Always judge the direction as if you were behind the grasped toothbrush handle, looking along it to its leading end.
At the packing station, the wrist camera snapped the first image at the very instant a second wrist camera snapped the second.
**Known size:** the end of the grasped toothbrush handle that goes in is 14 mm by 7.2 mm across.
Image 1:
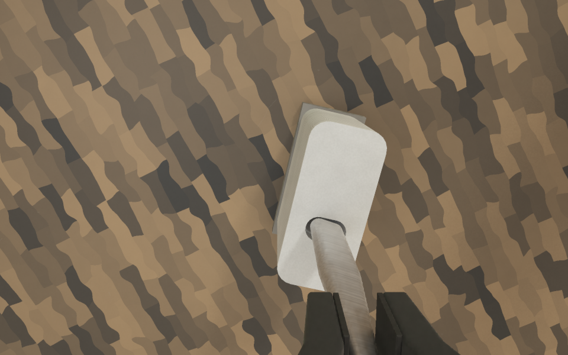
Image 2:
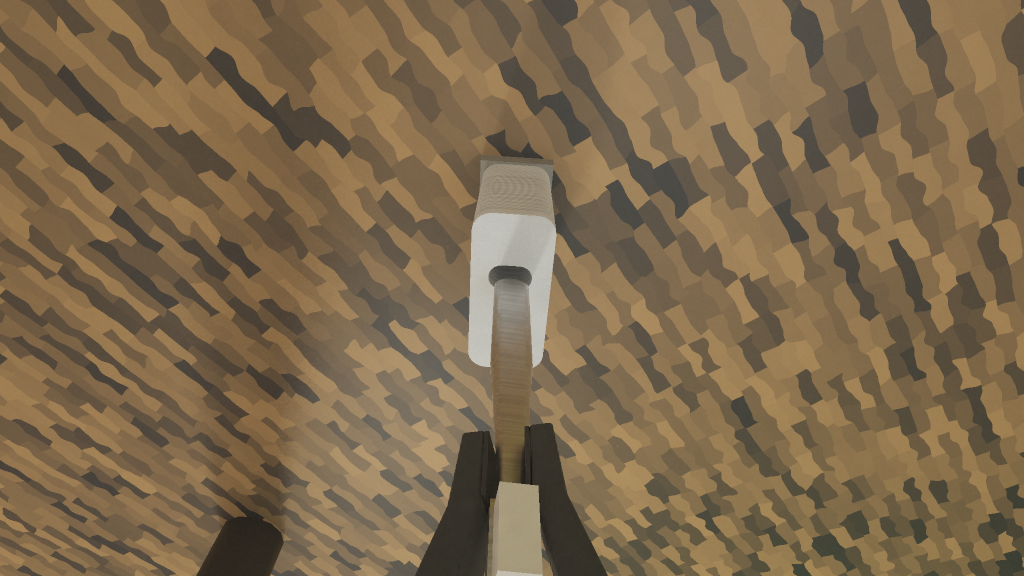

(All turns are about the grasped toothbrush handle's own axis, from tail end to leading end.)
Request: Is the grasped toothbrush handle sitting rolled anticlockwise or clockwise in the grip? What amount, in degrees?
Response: clockwise, 19 degrees
